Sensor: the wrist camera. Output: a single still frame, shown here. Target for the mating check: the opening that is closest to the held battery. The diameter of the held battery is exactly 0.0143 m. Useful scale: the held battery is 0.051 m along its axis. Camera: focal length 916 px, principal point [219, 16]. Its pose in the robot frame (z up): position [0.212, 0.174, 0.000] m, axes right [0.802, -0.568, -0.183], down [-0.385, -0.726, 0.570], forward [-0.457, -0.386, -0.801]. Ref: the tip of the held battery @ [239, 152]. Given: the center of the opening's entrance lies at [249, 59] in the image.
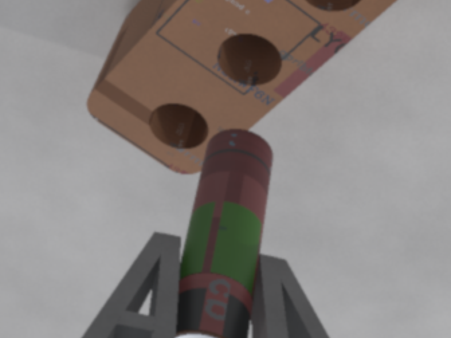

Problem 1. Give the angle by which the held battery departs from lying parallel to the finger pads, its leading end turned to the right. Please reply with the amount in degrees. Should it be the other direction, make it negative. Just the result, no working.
4

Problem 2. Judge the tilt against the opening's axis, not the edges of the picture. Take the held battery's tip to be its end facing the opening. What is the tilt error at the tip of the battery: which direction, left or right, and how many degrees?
Left, 2°

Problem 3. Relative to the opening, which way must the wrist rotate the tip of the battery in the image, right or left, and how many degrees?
Right, 2 degrees

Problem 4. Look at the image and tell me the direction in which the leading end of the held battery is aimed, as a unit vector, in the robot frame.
[-0.04, 0.02, -1.00]

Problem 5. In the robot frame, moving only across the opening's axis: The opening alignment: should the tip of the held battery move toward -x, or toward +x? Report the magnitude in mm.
4 mm -x

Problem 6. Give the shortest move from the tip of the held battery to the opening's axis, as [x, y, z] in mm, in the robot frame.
[-3.9, 0.3, 0.0]

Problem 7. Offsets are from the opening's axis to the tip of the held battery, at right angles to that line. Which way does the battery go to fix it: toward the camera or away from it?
Away from the camera, 3 mm.

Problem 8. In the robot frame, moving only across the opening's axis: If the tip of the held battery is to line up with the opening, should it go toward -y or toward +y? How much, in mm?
0 mm

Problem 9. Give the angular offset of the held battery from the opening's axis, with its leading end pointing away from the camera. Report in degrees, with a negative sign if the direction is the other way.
1

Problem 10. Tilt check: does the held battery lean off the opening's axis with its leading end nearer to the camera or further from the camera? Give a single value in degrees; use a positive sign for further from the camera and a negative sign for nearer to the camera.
1

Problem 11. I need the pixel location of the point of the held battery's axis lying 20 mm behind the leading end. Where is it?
[226, 223]

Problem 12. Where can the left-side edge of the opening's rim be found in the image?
[217, 51]

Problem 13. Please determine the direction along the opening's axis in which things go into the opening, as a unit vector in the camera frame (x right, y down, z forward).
[0.18, -0.57, 0.80]

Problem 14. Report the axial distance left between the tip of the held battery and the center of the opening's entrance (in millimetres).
34

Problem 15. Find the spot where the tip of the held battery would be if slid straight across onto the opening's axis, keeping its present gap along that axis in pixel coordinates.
[224, 157]

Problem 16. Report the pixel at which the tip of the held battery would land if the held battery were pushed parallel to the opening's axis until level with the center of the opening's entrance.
[263, 55]
